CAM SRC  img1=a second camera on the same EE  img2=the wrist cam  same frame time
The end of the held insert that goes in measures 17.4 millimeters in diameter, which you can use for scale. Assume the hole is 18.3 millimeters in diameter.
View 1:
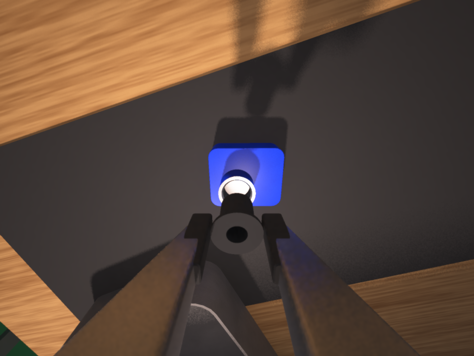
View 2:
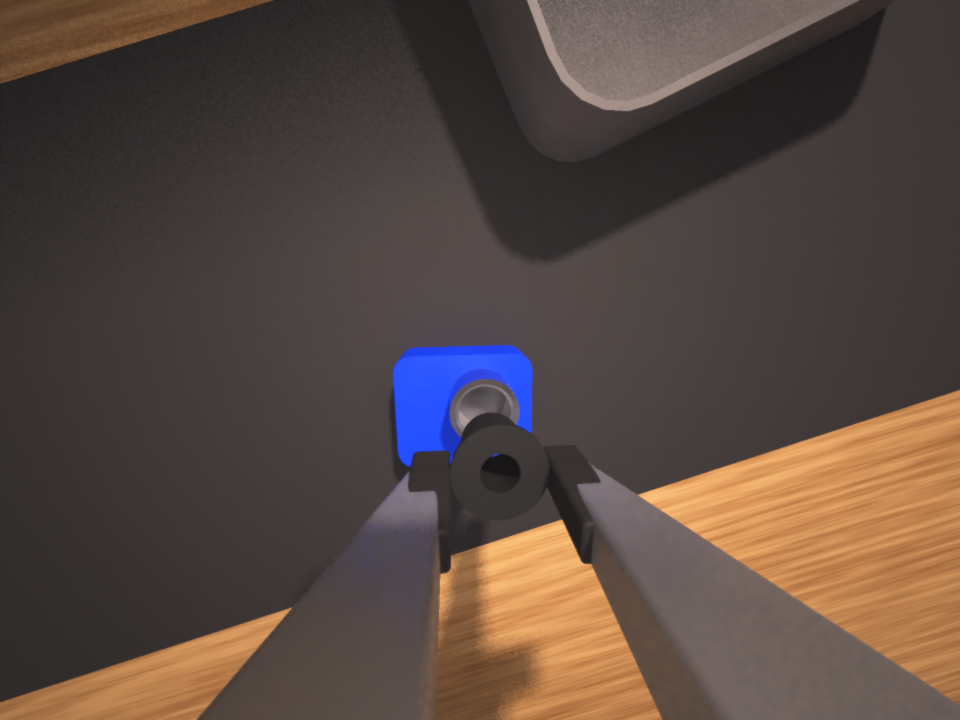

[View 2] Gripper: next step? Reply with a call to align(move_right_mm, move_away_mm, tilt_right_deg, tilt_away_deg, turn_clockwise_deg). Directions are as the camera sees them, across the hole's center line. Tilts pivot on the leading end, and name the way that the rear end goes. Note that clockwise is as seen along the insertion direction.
align(0.4, -1.7, -1, 4, 0)
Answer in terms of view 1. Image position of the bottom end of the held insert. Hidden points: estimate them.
(236, 206)
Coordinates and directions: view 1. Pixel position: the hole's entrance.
(236, 194)
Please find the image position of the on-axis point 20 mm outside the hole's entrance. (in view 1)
(236, 209)
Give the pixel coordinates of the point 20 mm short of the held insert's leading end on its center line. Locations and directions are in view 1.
(237, 231)
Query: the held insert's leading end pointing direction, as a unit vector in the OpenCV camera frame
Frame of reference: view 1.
[0.00, -0.42, 0.91]
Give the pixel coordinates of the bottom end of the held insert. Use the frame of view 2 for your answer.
(490, 441)
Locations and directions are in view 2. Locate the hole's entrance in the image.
(484, 412)
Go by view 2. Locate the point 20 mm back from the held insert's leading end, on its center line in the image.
(499, 469)
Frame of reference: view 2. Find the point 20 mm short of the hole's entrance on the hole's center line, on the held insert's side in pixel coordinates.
(490, 436)
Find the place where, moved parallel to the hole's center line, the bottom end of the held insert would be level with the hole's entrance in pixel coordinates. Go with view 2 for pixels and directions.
(484, 417)
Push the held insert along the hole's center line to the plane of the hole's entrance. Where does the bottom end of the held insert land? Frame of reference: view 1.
(236, 191)
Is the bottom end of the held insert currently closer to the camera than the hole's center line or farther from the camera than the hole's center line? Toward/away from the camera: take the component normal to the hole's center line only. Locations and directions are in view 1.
closer
